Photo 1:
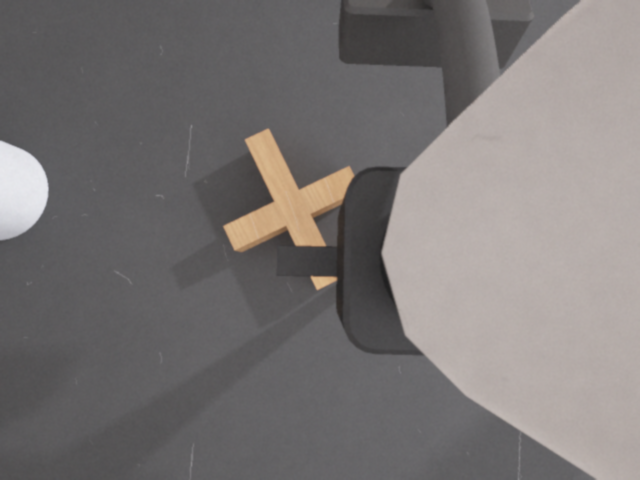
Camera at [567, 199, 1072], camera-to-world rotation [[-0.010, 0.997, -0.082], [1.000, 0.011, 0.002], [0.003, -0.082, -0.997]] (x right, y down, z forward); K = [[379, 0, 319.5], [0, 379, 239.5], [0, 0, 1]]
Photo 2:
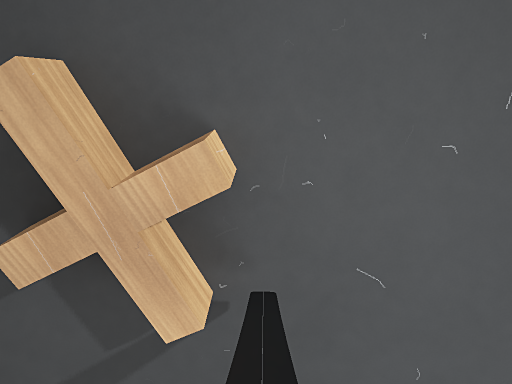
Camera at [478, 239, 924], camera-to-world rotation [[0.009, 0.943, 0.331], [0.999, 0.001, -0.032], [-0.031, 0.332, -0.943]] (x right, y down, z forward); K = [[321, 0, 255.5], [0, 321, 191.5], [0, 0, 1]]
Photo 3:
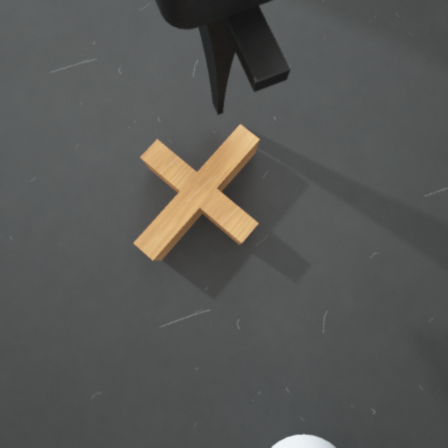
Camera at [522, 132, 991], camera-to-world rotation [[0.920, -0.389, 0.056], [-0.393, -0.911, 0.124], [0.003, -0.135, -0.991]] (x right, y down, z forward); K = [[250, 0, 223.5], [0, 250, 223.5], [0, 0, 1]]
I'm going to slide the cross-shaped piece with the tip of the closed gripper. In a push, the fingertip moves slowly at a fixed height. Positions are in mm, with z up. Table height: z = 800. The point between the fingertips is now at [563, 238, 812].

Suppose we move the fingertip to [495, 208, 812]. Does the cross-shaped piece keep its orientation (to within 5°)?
No.

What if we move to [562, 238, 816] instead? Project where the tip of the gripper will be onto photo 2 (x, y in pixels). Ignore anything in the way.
[263, 299]

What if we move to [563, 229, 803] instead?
[245, 281]
